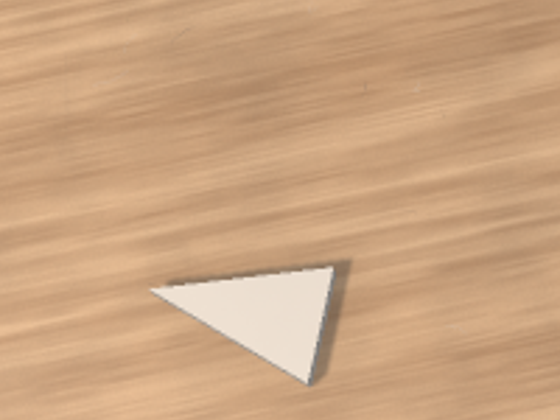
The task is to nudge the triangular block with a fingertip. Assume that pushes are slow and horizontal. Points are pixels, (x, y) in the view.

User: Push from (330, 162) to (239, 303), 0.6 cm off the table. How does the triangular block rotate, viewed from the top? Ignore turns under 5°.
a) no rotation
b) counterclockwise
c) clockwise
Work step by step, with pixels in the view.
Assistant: In the view, it goes mostly down.
The center of mass is at (265, 316).
The push's line passes left of the center of mass.
Pushing down, left of the center of mass, turns it counterclockwise.
Answer: b
